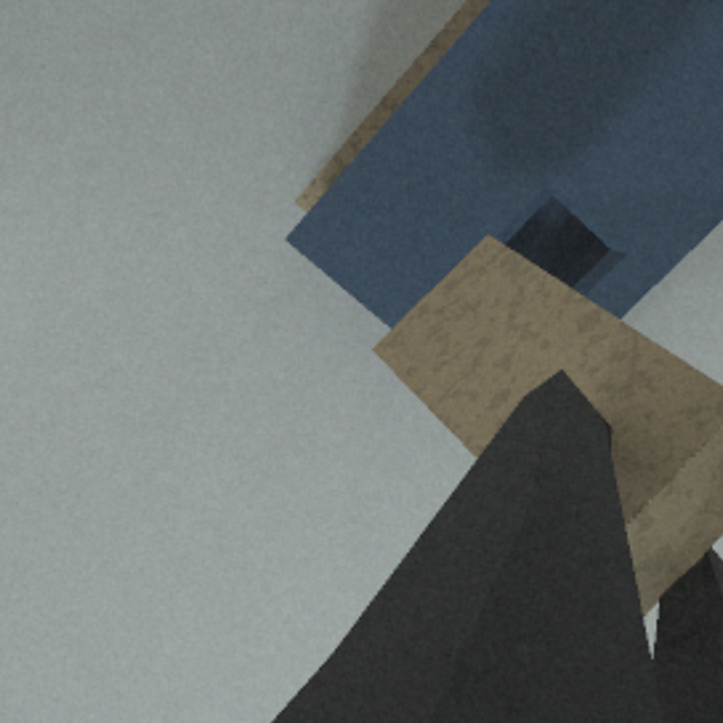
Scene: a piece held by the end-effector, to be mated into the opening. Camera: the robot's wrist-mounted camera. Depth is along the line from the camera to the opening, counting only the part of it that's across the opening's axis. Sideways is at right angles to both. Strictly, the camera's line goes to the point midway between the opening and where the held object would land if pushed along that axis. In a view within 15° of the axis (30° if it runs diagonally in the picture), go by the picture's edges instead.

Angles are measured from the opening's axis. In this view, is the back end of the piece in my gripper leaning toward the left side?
No

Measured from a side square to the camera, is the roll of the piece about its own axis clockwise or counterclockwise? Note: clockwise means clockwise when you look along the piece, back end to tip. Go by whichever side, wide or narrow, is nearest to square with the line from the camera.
Clockwise

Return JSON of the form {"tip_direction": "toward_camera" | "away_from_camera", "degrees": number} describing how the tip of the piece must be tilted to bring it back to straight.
{"tip_direction": "toward_camera", "degrees": 15}

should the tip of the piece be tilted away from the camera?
no

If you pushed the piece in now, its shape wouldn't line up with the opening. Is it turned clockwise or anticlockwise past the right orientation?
It's turned clockwise past it.

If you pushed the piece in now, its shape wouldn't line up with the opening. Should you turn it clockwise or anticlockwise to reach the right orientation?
Turn it anticlockwise.

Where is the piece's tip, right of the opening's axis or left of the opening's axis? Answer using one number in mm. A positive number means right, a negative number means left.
-7.8

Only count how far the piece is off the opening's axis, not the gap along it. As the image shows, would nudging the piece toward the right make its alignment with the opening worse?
No
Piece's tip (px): [452, 315]
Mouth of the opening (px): [526, 281]
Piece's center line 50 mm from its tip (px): [632, 464]
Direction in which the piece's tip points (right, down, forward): [-0.48, -0.37, 0.79]
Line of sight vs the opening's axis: 21 deg
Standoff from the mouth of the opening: 16.2 mm
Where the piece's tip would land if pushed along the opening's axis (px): [471, 273]
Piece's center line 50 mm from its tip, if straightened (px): [365, 505]
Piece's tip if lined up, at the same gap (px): [512, 323]
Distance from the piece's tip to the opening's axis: 8.1 mm
